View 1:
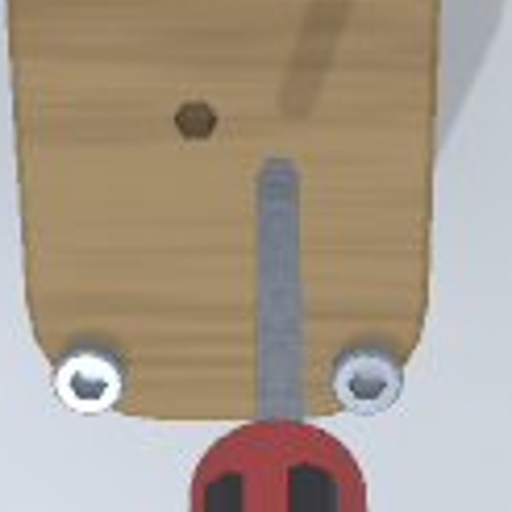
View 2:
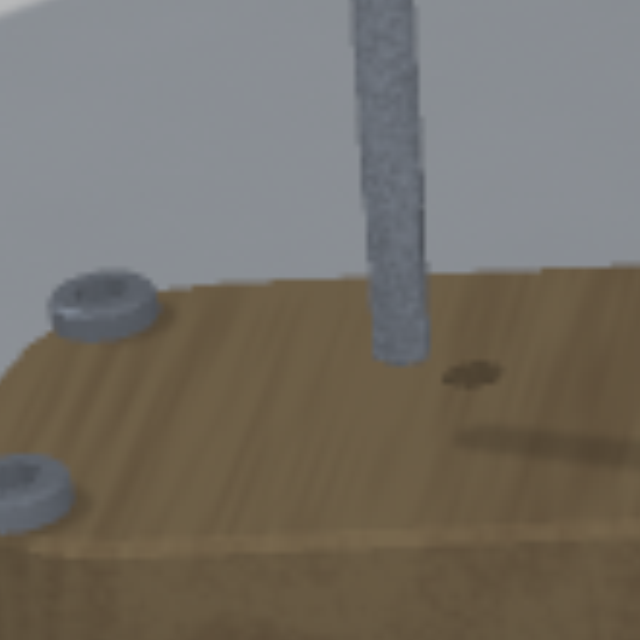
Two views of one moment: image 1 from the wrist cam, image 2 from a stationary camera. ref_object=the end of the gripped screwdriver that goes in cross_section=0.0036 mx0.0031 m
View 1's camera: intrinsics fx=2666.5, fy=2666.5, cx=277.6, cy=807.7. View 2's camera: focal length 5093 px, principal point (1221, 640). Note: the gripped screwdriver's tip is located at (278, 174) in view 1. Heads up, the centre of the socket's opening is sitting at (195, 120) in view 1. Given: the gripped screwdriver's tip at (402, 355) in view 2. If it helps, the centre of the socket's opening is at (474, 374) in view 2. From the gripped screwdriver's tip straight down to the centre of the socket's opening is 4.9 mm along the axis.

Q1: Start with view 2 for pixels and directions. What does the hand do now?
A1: Tilt the gripped screwdriver's back end 5° left, pivoting on its tip. Move the gripped screwdriver 4.1 mm right and 6.4 mm farther from the camera. Then slide it straight in.
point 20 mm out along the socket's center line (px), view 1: (189, 228)
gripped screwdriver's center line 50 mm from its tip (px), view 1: (278, 440)
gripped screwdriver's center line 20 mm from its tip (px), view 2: (384, 41)
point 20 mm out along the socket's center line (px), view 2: (431, 69)
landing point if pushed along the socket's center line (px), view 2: (413, 428)
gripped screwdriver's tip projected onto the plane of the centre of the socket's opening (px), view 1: (278, 149)

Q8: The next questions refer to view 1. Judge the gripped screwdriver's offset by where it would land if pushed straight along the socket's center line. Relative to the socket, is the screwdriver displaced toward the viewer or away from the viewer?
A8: Away from the viewer
